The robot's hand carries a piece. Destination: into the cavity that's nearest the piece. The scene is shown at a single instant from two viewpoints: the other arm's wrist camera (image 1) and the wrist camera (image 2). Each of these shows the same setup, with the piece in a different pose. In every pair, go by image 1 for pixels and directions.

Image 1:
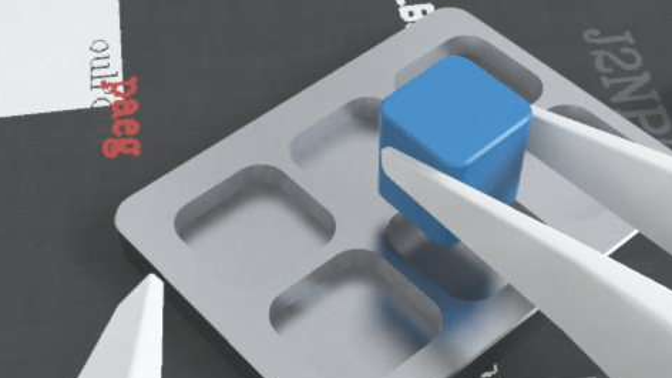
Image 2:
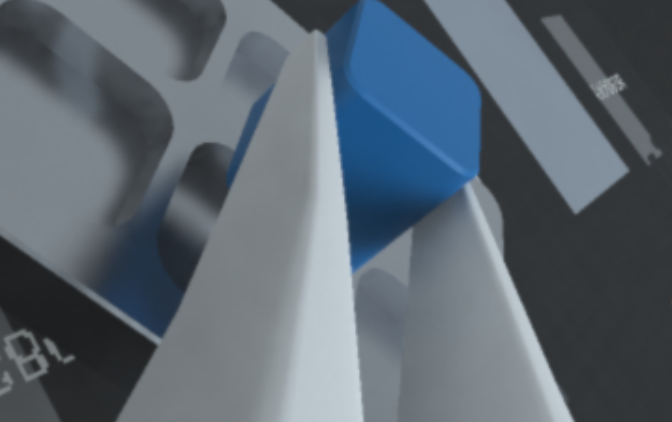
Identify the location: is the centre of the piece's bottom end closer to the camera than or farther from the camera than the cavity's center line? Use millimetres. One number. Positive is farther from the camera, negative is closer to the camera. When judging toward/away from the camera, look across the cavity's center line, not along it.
4.7
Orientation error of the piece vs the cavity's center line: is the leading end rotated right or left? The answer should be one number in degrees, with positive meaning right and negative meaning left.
1.1
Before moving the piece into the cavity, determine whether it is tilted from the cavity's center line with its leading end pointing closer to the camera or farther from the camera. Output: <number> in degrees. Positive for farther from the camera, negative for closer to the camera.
2.5
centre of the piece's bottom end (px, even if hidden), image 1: (447, 191)
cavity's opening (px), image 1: (469, 234)
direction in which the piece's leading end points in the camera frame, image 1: [0.06, 0.55, 0.83]

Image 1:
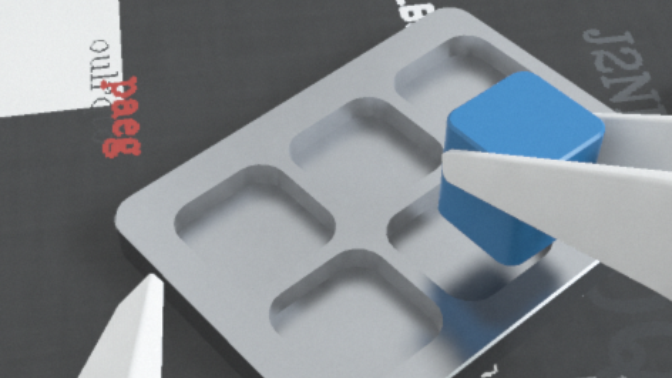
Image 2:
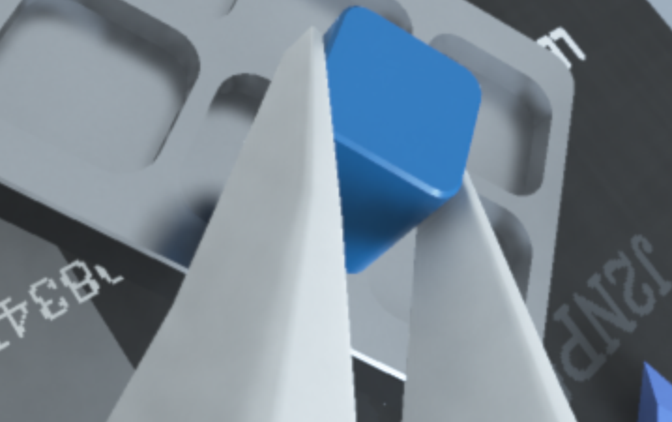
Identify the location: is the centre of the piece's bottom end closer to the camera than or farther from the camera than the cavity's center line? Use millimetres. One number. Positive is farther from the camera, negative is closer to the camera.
-1.3
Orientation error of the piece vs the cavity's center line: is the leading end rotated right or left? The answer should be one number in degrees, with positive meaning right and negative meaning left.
0.9
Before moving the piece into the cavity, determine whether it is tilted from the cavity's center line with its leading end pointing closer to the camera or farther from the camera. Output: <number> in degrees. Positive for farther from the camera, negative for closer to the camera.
-1.3
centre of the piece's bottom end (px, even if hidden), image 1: (509, 213)
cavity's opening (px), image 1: (469, 234)
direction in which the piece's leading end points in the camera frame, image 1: [0.04, 0.60, 0.80]

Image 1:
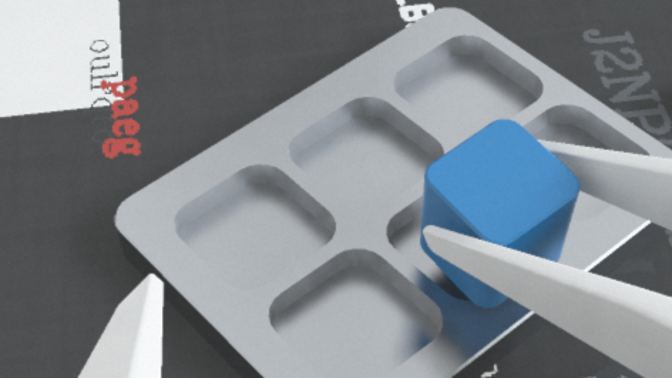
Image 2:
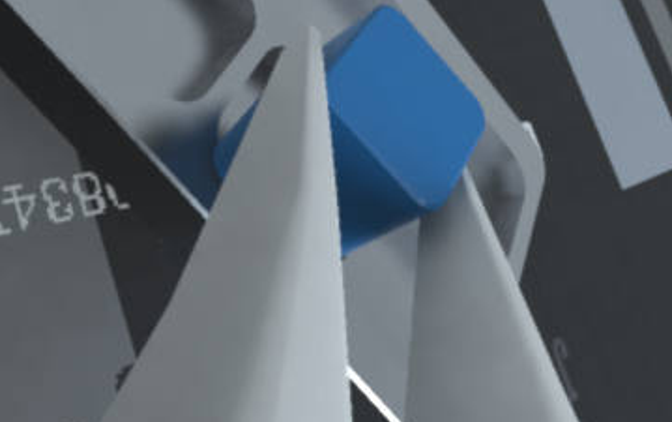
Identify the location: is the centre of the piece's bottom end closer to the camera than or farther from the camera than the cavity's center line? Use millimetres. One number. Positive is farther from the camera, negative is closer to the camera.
-4.9
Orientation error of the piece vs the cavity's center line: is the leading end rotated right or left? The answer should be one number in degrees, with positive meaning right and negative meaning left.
0.5
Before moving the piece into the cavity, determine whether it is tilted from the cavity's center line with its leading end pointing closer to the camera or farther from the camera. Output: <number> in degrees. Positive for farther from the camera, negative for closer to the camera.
8.1
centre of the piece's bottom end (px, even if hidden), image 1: (489, 248)
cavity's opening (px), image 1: (469, 234)
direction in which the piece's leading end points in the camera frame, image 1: [0.08, 0.47, 0.88]

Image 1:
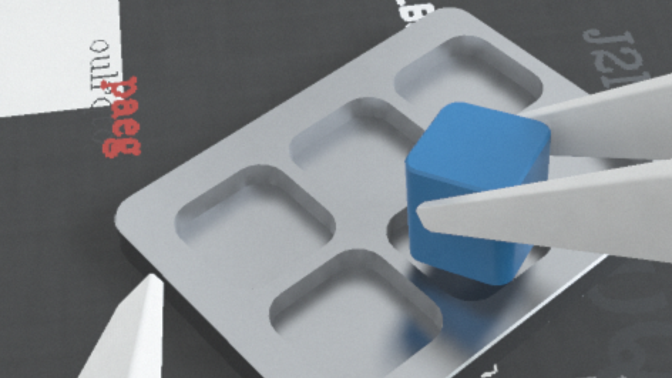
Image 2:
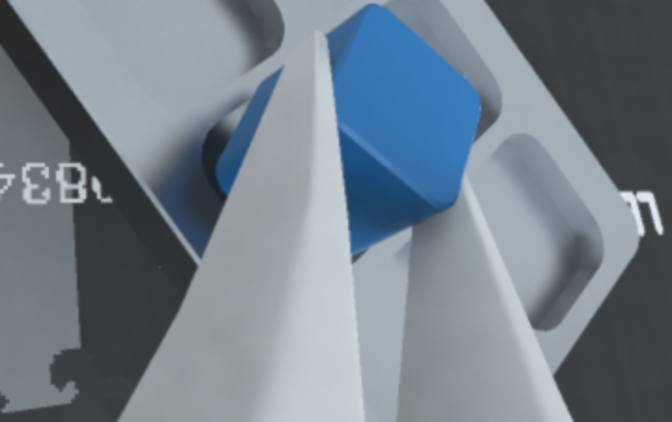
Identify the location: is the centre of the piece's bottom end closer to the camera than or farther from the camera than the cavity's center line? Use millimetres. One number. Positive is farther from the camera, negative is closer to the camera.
-4.4
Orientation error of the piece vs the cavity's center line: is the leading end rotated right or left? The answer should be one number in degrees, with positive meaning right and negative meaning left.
6.5
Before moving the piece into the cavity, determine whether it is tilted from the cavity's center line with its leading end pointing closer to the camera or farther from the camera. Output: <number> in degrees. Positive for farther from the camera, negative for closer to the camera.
-4.6
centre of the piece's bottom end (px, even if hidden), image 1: (477, 238)
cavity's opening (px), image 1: (469, 234)
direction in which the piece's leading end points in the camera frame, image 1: [0.13, 0.66, 0.74]

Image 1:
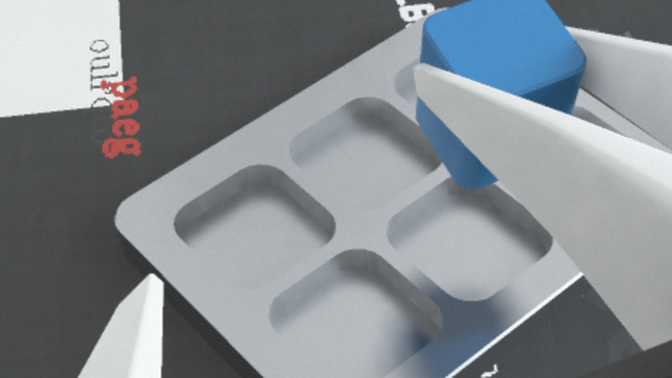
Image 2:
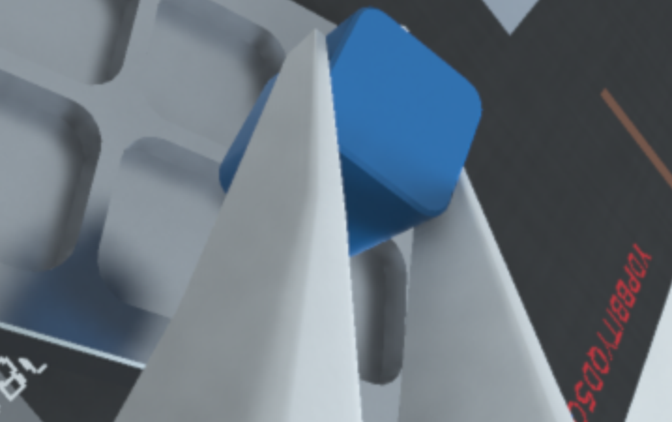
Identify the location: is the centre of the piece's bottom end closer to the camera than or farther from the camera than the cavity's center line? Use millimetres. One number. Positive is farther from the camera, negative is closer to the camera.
2.5
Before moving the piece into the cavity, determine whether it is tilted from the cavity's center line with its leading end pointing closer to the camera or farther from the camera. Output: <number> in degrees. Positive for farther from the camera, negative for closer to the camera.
6.9
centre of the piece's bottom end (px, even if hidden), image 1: (487, 131)
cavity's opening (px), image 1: (469, 234)
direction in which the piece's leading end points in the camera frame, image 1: [0.05, 0.48, 0.88]

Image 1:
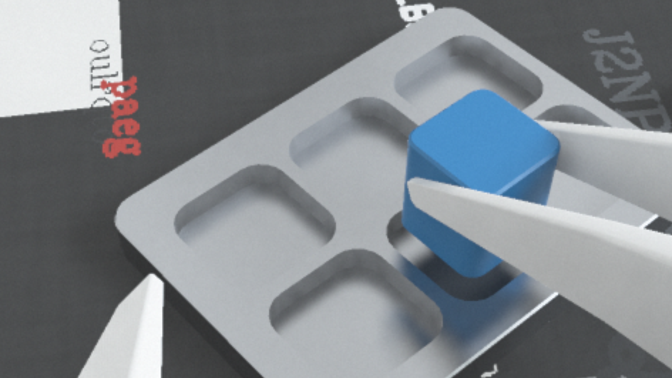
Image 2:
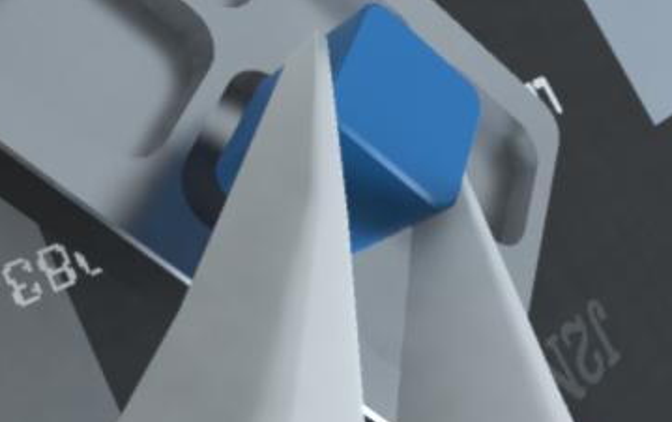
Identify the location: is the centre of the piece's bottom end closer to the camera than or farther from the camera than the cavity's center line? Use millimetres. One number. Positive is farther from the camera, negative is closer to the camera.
0.0
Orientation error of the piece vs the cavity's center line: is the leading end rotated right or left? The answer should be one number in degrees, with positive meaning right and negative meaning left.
0.0
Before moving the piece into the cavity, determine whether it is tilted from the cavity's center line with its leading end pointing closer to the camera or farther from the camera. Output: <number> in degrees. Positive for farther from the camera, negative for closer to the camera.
0.0
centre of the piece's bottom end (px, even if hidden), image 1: (470, 224)
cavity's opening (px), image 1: (469, 234)
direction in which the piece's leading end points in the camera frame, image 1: [0.03, 0.58, 0.81]
